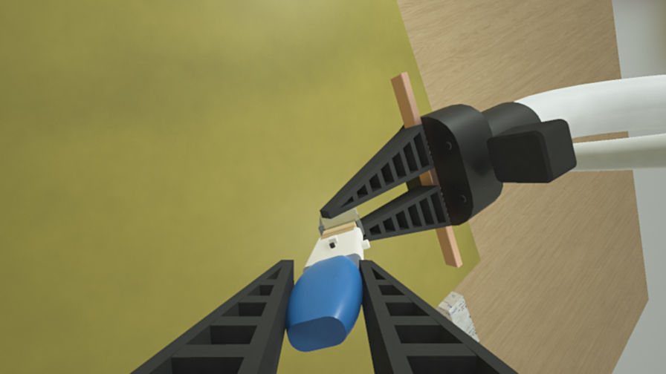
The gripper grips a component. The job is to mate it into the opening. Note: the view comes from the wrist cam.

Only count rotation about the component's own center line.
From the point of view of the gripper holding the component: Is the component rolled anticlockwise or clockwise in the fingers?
Anticlockwise
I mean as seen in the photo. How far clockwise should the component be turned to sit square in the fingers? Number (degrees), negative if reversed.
21
